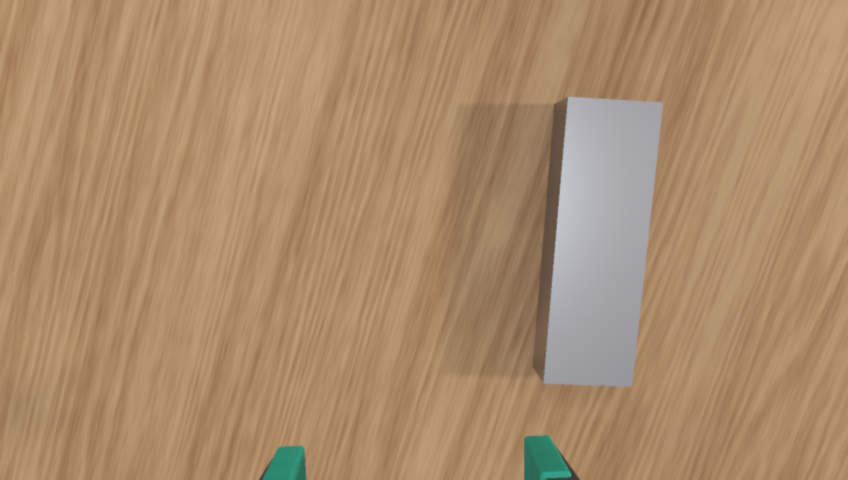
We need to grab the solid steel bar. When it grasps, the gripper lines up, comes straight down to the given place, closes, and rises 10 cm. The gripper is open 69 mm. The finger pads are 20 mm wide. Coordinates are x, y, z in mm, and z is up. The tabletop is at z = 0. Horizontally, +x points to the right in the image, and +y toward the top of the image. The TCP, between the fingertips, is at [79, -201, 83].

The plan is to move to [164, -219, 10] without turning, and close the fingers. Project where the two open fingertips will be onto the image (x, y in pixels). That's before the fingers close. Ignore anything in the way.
[520, 417] and [663, 411]

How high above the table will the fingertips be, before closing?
10 mm

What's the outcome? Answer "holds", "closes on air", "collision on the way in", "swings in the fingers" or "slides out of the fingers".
closes on air

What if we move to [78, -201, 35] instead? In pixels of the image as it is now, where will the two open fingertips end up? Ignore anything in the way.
[327, 408] and [494, 401]
